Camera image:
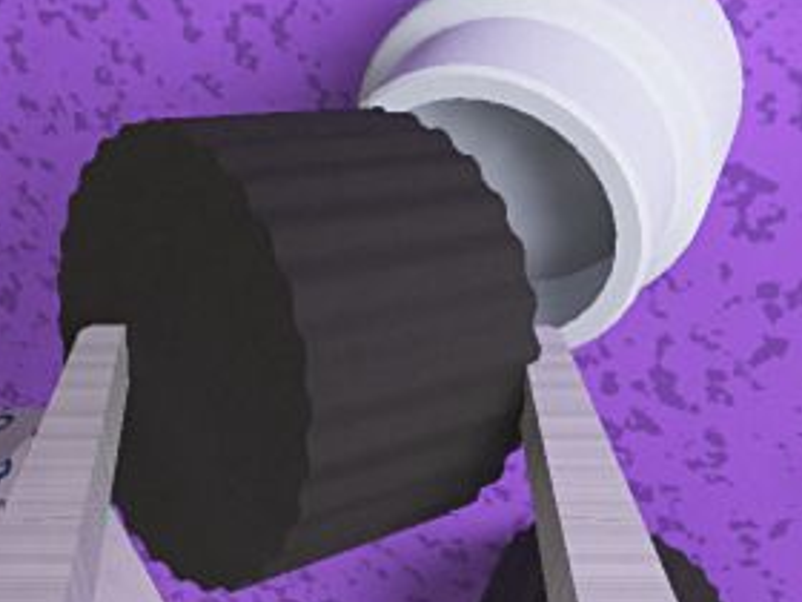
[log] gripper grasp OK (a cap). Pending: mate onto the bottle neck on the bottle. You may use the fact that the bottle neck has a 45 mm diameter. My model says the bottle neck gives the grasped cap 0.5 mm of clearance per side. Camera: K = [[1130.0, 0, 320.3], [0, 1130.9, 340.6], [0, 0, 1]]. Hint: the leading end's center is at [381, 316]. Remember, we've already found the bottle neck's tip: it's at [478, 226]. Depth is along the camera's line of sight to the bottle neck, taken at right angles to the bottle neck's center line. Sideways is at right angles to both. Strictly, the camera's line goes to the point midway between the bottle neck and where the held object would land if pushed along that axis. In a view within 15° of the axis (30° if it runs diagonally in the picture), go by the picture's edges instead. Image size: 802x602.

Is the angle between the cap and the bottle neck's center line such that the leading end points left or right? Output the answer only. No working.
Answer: Right
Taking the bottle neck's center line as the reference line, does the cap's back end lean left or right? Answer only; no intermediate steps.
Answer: Left
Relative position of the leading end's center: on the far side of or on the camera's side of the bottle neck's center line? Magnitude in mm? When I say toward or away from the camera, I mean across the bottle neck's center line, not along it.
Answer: Far side, 3 mm
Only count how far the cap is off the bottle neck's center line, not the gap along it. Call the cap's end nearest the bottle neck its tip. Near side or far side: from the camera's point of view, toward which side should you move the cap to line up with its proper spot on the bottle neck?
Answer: Near side
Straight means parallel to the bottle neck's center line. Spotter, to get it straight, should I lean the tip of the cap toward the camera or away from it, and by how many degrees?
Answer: Toward the camera, 3.4°
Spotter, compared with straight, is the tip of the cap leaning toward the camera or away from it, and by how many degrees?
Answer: Away from the camera, 3.4°
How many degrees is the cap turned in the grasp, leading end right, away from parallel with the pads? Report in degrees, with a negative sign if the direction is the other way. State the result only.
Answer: 51.2
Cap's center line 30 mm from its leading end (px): [171, 359]
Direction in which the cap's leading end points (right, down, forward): [0.78, -0.17, 0.60]
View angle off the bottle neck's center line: 36.5°
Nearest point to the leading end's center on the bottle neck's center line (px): [418, 317]
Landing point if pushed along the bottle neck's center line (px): [443, 226]
